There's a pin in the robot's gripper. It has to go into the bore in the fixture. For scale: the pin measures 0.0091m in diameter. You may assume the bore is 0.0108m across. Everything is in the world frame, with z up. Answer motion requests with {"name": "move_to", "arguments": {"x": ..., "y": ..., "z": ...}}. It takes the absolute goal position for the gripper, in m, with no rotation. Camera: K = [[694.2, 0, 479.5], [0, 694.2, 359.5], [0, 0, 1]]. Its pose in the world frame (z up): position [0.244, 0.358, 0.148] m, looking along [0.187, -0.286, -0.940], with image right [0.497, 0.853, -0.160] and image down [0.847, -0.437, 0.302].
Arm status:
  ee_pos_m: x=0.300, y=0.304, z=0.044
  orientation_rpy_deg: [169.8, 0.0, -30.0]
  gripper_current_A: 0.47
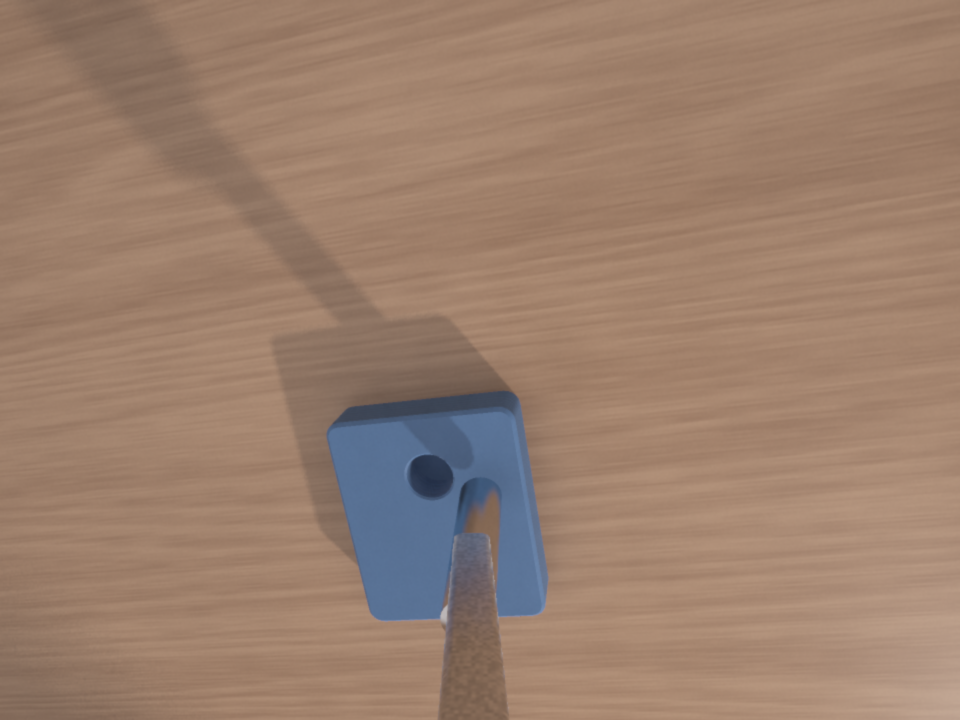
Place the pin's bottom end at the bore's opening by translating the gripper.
{"name": "move_to", "arguments": {"x": 0.293, "y": 0.294, "z": 0.040}}
